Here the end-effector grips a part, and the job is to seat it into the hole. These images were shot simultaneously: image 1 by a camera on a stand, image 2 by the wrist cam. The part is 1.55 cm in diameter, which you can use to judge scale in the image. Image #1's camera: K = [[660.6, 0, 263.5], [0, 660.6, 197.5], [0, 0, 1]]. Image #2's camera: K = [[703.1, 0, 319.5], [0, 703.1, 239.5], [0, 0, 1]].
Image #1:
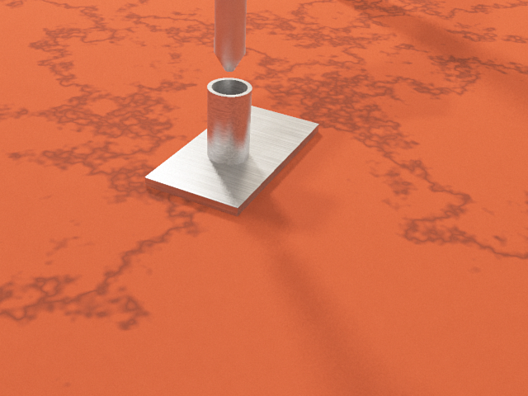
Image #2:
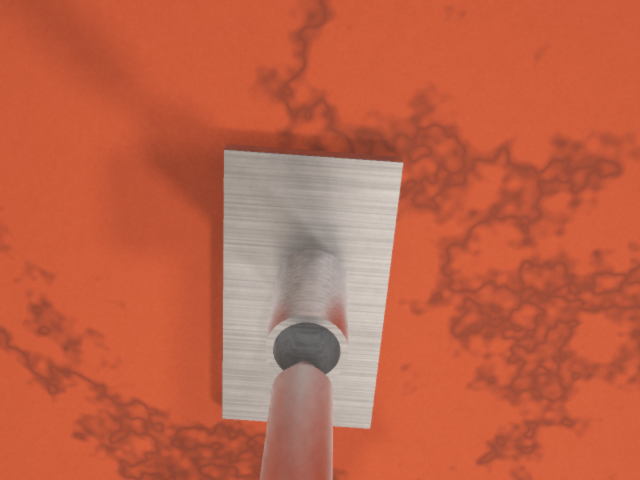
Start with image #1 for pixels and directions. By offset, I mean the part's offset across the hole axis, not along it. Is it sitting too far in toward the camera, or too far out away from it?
Too far in toward the camera
